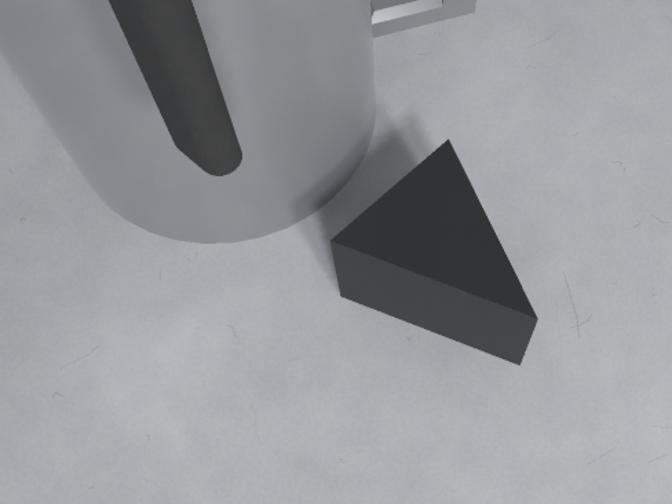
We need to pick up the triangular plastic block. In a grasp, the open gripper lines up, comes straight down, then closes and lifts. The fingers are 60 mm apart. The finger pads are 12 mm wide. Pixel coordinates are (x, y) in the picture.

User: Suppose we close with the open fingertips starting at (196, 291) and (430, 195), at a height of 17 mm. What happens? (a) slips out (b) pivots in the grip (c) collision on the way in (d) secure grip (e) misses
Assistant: c
